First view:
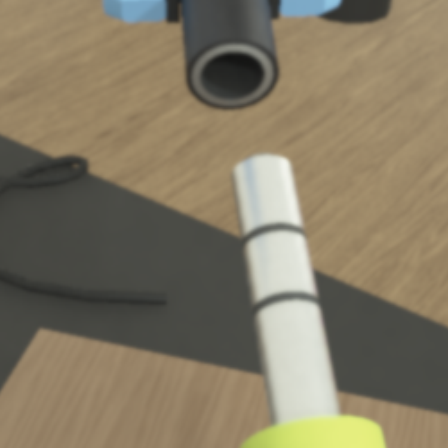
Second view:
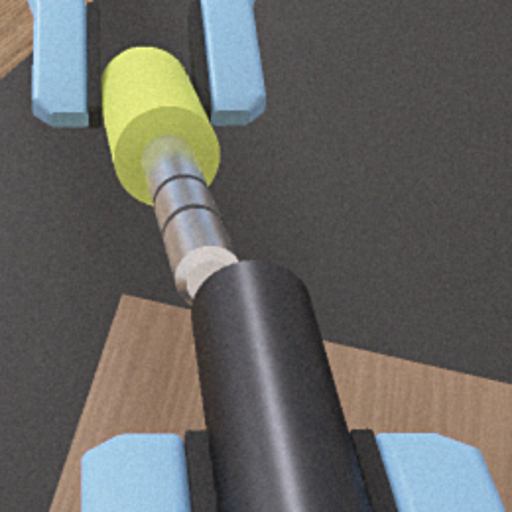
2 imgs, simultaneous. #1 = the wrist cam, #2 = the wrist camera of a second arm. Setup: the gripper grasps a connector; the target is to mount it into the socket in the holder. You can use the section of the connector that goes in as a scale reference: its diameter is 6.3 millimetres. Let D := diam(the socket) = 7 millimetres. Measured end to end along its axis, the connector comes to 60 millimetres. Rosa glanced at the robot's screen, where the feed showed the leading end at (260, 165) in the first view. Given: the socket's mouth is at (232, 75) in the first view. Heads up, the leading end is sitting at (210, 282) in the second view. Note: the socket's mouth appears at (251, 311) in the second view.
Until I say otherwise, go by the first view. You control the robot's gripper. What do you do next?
Swing the connector's rear end 2° to the left and 10° nearer to the camera, pivoting on its leading end. Move the connector 1.8 mm to the left and 4.6 mm nearer to the camera. Then guide it straight in.
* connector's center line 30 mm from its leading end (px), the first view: (310, 443)
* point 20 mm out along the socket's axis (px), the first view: (248, 215)
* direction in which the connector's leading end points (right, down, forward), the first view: [-0.09, -0.82, 0.57]
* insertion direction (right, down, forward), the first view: [-0.03, -0.72, 0.70]
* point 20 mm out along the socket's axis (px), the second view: (223, 178)
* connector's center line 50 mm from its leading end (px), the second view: (147, 99)
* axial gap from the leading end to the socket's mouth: 9.4 mm
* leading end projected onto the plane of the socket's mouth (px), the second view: (222, 353)
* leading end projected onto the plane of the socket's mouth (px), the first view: (252, 104)
